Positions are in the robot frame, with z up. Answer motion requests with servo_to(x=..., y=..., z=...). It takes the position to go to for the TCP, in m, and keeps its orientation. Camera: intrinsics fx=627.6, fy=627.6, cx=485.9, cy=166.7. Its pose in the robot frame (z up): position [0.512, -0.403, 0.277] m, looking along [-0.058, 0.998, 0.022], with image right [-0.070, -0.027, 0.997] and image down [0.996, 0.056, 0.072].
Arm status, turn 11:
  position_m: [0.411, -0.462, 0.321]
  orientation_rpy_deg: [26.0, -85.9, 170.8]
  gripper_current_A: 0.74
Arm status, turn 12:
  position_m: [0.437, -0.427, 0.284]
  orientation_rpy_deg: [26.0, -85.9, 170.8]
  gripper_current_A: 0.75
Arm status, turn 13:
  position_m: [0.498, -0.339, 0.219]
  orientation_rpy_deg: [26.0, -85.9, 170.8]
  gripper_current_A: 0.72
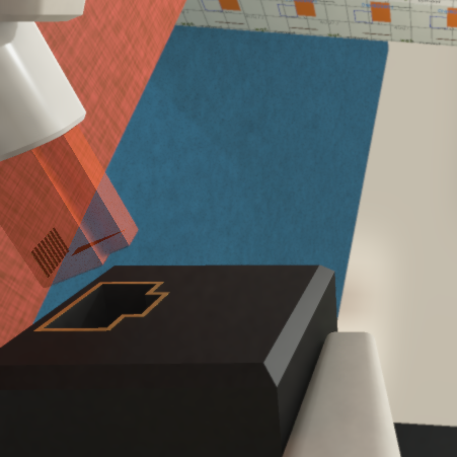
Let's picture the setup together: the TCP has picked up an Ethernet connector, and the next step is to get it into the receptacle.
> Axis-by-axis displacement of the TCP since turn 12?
[0.061, 0.088, -0.065]

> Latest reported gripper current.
0.72 A

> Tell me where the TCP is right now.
[0.498, -0.339, 0.219]

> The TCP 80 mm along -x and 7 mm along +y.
servo_to(x=0.418, y=-0.332, z=0.219)

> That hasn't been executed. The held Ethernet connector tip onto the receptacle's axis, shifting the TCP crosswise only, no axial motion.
servo_to(x=0.498, y=-0.340, z=0.221)
